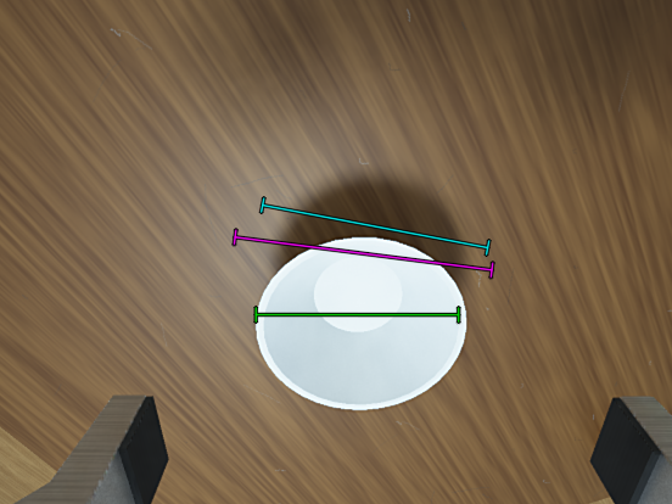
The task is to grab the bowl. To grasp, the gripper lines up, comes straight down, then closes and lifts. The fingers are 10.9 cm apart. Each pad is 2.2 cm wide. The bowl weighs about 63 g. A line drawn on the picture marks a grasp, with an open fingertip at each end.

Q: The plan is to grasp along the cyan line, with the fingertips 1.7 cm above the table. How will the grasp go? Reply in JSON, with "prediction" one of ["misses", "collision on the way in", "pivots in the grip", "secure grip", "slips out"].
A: {"prediction": "slips out"}
